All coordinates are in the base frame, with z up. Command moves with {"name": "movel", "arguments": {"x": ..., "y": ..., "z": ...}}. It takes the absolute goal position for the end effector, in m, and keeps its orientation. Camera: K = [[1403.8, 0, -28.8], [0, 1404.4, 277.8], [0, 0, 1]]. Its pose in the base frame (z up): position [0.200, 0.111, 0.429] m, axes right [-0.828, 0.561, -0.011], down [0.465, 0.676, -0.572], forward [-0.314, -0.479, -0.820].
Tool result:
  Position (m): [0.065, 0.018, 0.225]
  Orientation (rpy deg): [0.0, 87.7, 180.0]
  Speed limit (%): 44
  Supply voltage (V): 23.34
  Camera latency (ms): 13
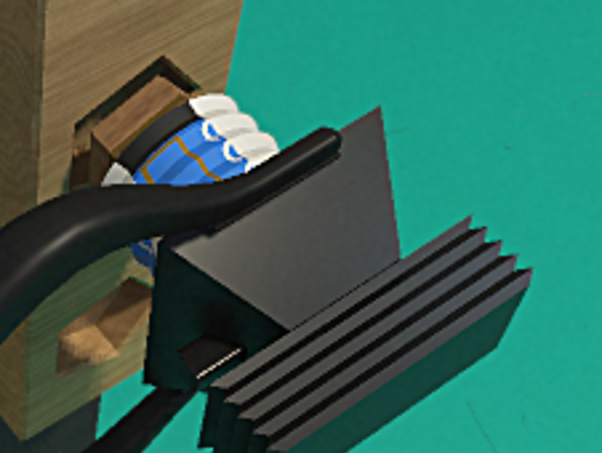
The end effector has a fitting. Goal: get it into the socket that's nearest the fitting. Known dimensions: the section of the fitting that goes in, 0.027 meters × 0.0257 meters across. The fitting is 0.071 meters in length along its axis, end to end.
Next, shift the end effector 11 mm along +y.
{"name": "movel", "arguments": {"x": 0.065, "y": 0.029, "z": 0.225}}
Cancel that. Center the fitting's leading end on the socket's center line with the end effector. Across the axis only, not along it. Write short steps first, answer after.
Now at [0.065, 0.018, 0.225]
Move by [0.000, 0.000, -0.001]
x: 0.065 + 0.000 = 0.065
y: 0.018 + 0.000 = 0.018
z: 0.225 - 0.001 = 0.224
Answer: {"name": "movel", "arguments": {"x": 0.065, "y": 0.018, "z": 0.224}}
